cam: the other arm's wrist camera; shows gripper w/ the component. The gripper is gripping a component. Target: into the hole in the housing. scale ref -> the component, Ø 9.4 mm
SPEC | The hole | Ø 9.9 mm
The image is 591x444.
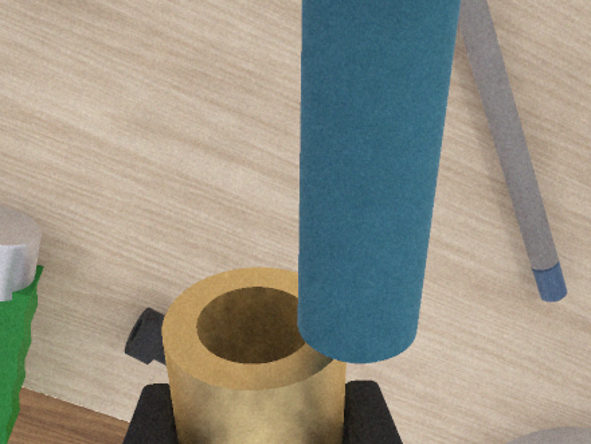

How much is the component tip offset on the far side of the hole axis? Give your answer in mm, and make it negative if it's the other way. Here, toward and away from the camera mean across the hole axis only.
-2.7
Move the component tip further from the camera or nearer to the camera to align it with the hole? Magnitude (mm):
2.7 mm further
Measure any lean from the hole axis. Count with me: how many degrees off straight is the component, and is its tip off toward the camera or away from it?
3 degrees, toward the camera.
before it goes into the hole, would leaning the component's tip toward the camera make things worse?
yes
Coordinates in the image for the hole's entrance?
(254, 323)
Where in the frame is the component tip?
(356, 330)
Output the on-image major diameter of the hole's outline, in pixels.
117
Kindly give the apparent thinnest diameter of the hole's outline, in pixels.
77
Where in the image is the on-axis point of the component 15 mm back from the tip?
(368, 159)
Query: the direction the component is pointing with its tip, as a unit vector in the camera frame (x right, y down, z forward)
[0.02, 0.80, 0.60]
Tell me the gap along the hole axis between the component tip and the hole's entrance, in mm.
1.6
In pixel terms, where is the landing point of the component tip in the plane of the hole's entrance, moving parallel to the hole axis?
(355, 345)
